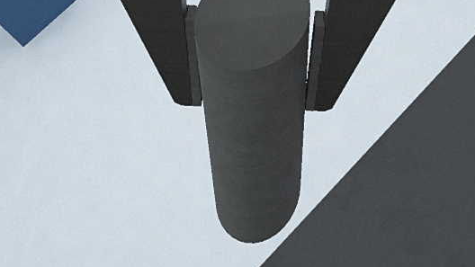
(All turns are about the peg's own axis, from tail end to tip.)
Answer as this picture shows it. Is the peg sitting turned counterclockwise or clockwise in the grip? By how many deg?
8° clockwise

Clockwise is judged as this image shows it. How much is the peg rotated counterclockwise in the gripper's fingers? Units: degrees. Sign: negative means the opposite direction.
-8

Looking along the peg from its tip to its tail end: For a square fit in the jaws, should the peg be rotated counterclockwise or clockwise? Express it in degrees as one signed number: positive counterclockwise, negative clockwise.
-8

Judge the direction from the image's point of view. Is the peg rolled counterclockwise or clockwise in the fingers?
Clockwise
